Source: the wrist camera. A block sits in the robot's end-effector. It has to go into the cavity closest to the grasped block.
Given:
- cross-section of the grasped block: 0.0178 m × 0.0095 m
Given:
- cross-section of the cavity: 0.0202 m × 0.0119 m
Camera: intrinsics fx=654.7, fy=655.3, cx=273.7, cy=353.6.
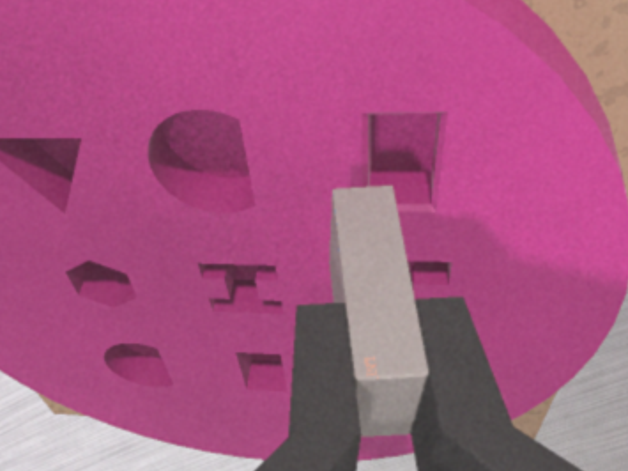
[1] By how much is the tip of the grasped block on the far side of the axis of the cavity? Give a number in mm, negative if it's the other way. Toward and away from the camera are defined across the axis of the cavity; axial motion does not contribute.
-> +1.6
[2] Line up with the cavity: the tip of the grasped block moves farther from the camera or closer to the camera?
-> closer
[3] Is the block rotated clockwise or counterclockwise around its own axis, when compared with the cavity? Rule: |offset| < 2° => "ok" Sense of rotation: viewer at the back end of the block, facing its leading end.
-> clockwise
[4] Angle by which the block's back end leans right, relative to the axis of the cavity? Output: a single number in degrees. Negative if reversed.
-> +9.9
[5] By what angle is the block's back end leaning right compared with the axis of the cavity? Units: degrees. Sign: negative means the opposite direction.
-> +9.9
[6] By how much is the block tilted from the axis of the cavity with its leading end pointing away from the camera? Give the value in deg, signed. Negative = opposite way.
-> -1.0
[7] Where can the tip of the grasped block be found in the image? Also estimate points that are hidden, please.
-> (358, 225)
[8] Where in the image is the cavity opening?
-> (401, 165)
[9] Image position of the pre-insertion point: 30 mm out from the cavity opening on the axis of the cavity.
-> (395, 298)
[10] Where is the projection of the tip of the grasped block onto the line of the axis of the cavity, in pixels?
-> (398, 220)
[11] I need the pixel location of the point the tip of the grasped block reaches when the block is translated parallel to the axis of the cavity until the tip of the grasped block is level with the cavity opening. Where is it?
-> (363, 171)
